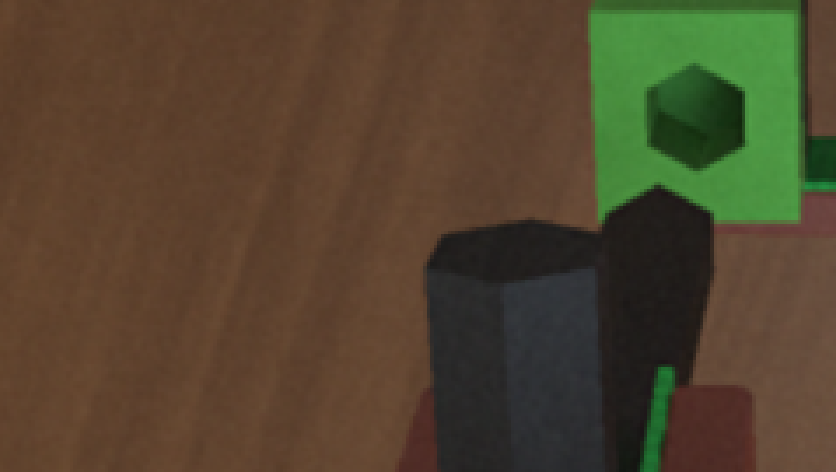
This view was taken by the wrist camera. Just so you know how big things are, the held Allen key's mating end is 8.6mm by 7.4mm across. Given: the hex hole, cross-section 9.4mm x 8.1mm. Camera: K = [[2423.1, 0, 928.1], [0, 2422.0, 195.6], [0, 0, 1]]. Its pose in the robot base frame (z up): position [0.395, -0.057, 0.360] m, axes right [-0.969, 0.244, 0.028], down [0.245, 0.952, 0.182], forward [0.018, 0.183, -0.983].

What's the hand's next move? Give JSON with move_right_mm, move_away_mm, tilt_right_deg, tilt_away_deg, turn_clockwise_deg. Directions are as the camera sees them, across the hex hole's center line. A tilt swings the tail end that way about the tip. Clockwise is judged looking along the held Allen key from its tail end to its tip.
{"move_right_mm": 0.0, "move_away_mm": 0.0, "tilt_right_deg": 0, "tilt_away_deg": 0, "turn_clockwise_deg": 0}
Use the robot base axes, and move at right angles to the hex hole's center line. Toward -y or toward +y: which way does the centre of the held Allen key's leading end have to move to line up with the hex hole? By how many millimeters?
0.0 mm
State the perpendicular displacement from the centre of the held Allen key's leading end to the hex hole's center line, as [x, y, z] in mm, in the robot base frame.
[0.0, 0.0, 0.0]
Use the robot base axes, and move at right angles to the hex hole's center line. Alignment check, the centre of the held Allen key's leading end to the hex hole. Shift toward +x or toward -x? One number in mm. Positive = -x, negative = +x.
0.0
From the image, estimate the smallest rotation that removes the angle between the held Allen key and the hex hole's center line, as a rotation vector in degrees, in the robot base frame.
[0, 0, 0]
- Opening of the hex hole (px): (695, 118)
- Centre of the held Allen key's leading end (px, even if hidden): (661, 239)
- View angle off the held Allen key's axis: 21 deg
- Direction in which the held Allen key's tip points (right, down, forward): [-0.01, -0.32, 0.95]
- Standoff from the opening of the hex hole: 29.2 mm
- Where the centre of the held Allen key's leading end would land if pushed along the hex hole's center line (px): (695, 118)
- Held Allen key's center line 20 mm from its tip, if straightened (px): (630, 347)
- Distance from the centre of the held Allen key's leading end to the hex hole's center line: 0.0 mm
